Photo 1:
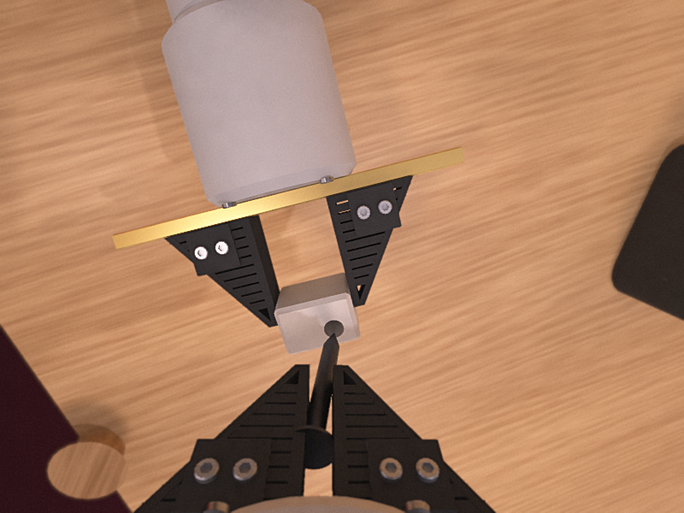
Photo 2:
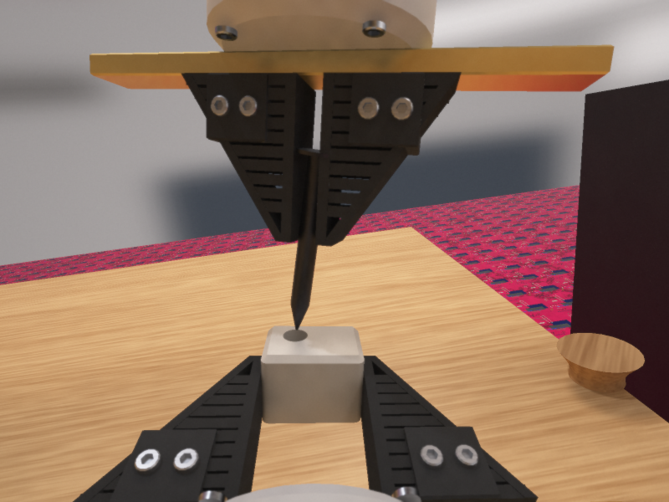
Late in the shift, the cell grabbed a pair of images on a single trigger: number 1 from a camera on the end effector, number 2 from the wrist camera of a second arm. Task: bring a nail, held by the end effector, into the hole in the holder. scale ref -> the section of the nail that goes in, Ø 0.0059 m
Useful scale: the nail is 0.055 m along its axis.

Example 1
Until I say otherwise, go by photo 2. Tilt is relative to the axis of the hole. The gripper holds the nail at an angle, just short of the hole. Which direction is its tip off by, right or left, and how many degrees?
Left, 6 degrees
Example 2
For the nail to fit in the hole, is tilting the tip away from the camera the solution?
No
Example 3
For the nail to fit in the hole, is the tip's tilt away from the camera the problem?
Yes
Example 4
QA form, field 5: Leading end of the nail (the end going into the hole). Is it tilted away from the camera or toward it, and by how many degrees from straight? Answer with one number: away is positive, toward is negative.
2°
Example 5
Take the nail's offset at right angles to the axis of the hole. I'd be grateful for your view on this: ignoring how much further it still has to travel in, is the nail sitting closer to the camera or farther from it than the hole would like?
farther
